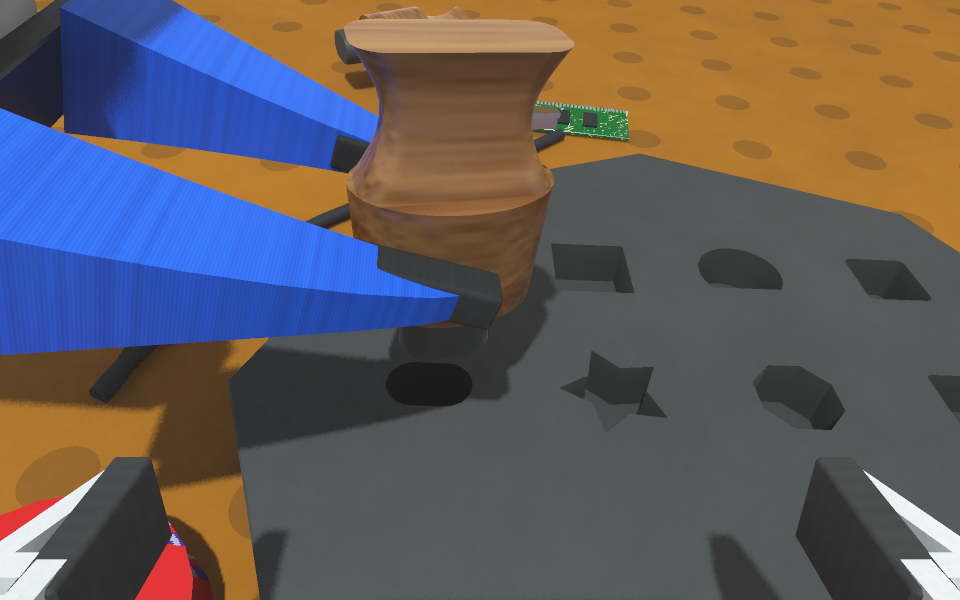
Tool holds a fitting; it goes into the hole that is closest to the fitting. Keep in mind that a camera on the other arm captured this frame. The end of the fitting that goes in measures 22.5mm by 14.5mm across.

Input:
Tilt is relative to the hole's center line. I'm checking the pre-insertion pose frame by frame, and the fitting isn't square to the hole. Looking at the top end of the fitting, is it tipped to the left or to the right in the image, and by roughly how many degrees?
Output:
To the right, about 2°

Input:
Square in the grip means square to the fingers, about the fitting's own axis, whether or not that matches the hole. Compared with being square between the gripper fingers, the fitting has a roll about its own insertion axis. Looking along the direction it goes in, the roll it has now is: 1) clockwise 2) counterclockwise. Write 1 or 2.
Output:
2

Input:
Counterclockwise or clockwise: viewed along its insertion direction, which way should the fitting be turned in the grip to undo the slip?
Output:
It should be turned clockwise in the grip.

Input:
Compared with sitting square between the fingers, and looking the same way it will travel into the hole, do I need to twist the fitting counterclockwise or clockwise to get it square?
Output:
clockwise

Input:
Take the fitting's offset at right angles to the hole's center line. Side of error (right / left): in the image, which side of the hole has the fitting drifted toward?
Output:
Right

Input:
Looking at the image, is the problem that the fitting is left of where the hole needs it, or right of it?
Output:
It's right of it.

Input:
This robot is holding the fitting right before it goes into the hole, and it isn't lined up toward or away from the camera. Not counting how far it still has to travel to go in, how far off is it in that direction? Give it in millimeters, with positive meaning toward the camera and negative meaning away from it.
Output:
-2 mm

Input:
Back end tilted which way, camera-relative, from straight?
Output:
Away from the camera.

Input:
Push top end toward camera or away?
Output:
toward

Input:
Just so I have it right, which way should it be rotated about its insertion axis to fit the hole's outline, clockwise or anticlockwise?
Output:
Clockwise
